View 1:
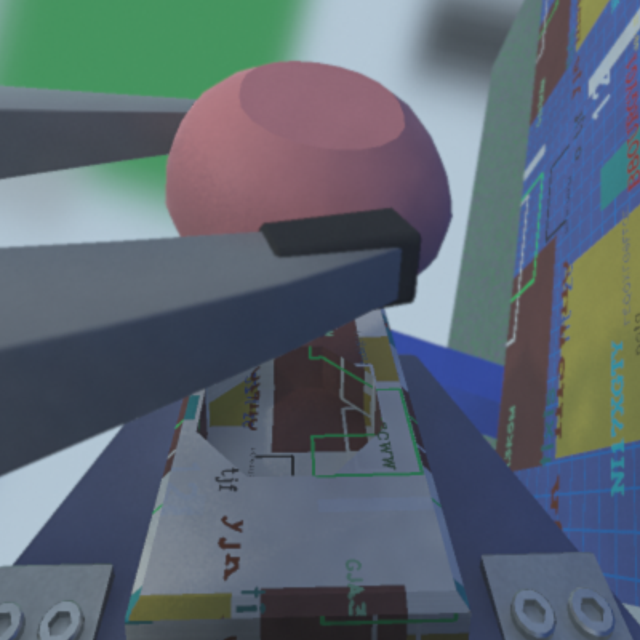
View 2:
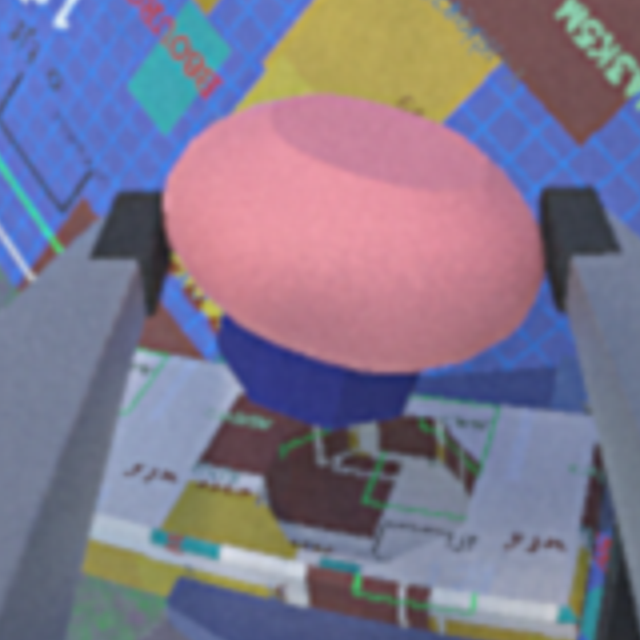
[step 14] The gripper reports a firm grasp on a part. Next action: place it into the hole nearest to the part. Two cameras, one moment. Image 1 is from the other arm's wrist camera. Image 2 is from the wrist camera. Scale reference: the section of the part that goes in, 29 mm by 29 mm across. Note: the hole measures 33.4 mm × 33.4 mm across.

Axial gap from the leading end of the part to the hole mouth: 22.9 mm
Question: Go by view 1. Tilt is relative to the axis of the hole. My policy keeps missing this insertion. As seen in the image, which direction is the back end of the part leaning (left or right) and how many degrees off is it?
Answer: Right, 8 degrees
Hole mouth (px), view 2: [369, 479]
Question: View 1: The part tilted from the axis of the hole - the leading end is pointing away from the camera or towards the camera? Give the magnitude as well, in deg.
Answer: 15 deg away
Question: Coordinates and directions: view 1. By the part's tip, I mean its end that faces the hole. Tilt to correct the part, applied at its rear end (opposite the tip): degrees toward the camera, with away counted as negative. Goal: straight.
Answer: -15°
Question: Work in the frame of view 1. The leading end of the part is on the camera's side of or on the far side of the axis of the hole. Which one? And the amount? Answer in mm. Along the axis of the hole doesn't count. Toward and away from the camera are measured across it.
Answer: 6.5 mm to the far side
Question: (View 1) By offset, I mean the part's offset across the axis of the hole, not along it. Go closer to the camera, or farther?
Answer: Closer.
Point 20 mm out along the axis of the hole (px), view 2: [361, 387]
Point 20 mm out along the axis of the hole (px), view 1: [289, 307]
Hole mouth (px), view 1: [290, 401]
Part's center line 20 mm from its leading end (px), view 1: [305, 190]
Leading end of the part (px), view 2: [318, 365]
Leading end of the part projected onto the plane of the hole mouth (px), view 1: [290, 378]
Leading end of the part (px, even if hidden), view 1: [289, 275]
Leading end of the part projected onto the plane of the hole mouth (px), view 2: [330, 472]
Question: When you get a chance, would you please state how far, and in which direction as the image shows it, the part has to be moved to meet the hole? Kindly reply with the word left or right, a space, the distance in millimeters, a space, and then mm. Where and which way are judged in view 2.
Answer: right 6.0 mm
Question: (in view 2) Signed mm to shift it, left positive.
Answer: -6.0 mm
